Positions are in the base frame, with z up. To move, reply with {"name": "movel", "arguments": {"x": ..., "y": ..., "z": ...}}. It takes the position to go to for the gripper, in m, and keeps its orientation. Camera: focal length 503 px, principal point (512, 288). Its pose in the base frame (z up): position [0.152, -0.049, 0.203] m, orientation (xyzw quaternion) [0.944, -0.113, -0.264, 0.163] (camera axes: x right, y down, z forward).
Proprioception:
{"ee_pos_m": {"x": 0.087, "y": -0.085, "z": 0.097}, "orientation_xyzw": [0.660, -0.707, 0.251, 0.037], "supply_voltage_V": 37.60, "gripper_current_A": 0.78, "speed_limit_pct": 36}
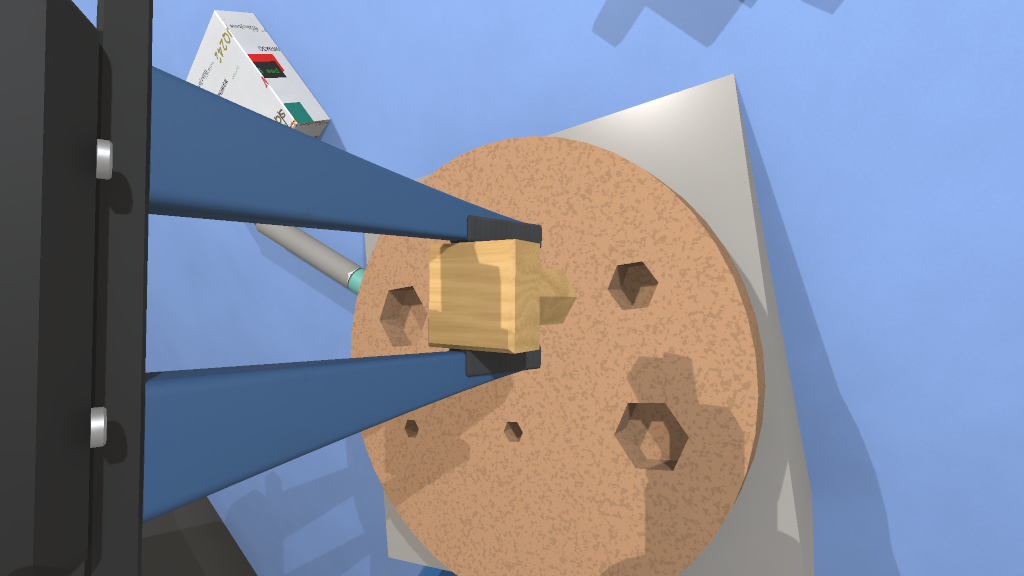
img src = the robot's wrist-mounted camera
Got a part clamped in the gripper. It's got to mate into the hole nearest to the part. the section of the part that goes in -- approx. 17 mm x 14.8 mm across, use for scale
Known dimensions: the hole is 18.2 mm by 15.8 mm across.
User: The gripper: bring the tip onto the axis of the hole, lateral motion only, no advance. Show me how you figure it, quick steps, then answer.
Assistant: Now at {"x": 0.087, "y": -0.085, "z": 0.097}
Move by {"x": 0.009, "y": 0.003, "z": -0.001}
x: 0.087 + 0.009 = 0.096
y: -0.085 + 0.003 = -0.082
z: 0.097 - 0.001 = 0.096
Answer: {"name": "movel", "arguments": {"x": 0.096, "y": -0.082, "z": 0.096}}
